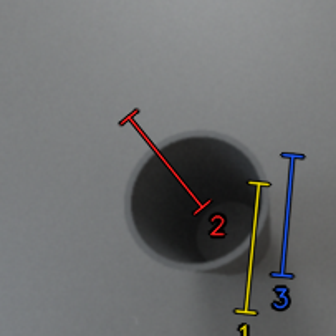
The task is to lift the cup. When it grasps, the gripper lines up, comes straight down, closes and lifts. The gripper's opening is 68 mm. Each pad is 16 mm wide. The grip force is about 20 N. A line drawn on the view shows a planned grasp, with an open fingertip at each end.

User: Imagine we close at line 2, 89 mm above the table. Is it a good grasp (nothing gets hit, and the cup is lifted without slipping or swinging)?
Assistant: Yes.
